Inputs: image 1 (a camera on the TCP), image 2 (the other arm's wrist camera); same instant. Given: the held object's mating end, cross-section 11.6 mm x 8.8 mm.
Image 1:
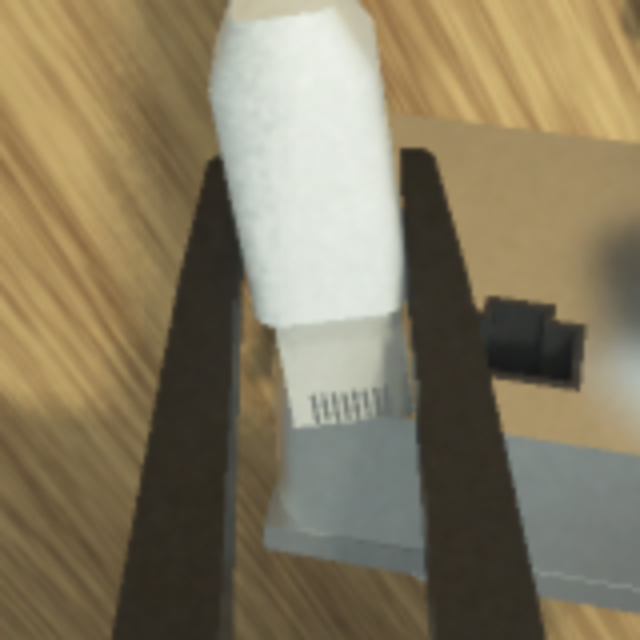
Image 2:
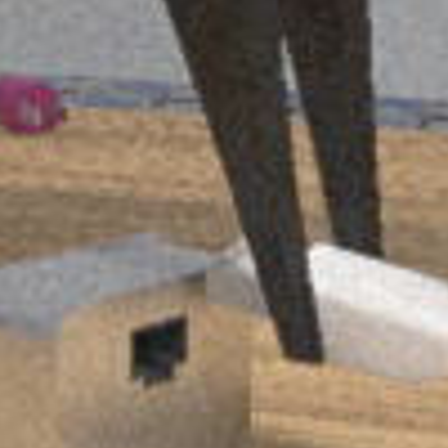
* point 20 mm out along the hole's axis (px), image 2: [249, 373]
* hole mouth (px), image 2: [159, 346]

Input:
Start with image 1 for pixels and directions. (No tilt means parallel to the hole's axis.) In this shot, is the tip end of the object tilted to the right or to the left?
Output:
It's tilted to the right.

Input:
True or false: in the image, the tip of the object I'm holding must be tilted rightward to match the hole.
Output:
False
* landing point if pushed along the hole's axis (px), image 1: [354, 409]

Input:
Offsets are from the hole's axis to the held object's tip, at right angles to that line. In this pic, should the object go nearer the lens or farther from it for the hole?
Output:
Farther

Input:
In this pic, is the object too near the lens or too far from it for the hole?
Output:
Too near

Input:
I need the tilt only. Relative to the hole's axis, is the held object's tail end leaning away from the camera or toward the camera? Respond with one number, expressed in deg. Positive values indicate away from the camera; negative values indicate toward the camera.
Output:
+8

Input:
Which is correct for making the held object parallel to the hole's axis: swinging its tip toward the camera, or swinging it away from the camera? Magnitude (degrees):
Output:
8 deg away
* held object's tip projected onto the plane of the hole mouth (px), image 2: [218, 266]
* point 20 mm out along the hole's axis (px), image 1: [526, 203]
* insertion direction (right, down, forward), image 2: [-0.76, -0.26, 0.60]

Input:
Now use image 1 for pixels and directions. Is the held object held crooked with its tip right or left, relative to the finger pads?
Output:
right
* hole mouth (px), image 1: [514, 347]
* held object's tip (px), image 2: [224, 268]

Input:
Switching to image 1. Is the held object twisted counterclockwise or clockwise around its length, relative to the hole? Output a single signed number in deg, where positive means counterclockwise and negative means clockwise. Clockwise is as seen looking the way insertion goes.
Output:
+12

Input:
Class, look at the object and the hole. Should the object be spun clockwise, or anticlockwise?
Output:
clockwise
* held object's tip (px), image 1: [354, 400]
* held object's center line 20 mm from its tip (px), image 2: [325, 301]
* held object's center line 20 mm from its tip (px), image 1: [324, 233]
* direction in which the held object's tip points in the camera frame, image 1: [0.15, 0.89, 0.44]
